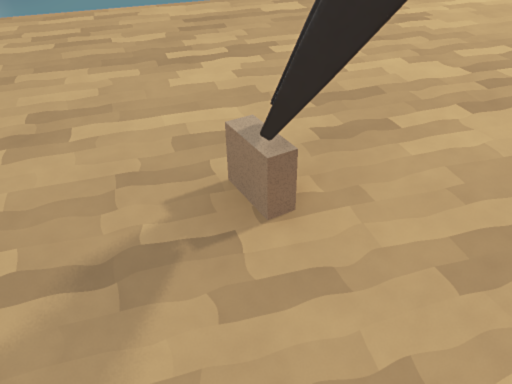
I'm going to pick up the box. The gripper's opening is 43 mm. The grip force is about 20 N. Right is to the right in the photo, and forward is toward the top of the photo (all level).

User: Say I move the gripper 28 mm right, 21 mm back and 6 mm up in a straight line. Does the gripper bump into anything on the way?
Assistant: No
